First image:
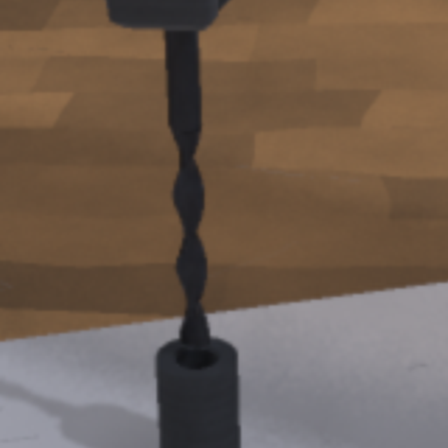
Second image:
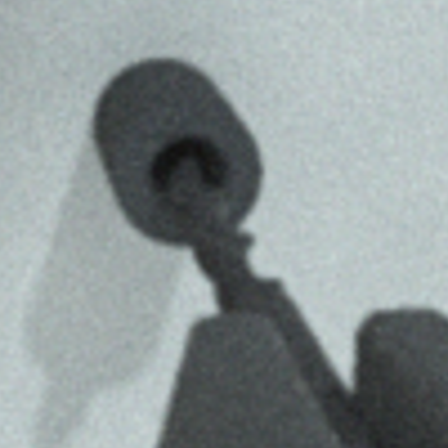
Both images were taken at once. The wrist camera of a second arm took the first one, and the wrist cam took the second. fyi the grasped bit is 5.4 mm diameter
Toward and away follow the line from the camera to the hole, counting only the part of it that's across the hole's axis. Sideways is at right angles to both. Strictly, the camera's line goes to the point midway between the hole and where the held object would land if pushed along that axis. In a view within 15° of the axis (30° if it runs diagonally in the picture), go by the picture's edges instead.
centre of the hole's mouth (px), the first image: (196, 356)
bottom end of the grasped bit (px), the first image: (194, 342)
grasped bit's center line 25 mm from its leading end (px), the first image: (189, 214)
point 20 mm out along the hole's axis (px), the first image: (192, 256)
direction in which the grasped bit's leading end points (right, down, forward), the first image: [0.11, 0.86, 0.50]
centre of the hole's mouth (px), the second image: (187, 175)
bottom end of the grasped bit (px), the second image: (189, 185)
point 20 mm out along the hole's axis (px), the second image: (218, 231)
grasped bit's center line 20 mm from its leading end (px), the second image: (221, 242)
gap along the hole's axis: 3 mm
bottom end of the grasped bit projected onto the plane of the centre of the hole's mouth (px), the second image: (186, 178)
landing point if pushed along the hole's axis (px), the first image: (195, 356)
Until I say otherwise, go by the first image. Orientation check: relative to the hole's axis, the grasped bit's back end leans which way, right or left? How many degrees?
0.0 deg
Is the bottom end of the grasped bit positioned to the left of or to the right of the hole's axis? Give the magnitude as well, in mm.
0 mm
